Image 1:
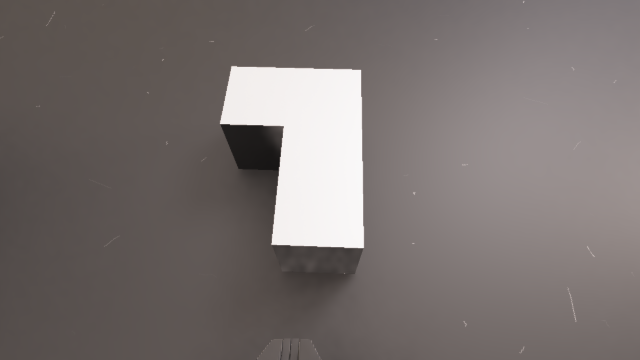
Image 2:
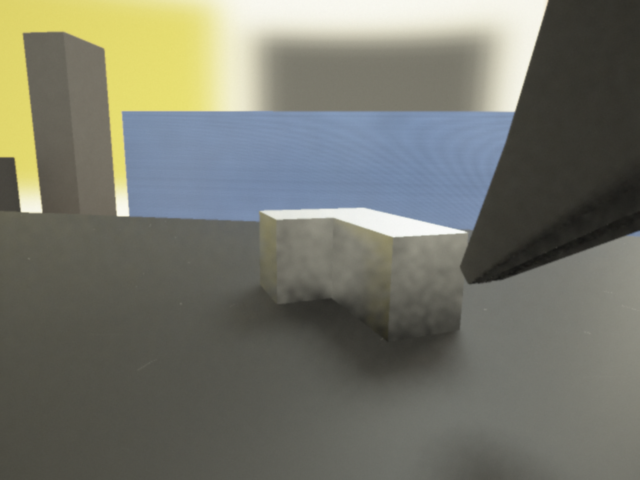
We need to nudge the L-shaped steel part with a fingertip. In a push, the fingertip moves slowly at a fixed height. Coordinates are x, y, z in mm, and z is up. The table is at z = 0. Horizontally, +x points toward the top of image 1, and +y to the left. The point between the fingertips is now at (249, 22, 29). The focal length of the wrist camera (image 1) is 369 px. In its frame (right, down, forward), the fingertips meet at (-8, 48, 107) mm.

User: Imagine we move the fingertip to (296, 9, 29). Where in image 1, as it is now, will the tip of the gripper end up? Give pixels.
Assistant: (333, 197)

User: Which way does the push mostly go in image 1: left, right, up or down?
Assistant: up

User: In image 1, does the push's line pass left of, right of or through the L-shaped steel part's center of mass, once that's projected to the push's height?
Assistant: Right of it

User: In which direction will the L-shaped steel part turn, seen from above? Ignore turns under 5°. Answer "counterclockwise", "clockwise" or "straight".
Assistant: counterclockwise

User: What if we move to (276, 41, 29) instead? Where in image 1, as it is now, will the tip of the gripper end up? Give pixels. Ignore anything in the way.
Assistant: (236, 252)

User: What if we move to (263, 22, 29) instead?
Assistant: (293, 294)

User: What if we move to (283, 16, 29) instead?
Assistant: (314, 232)
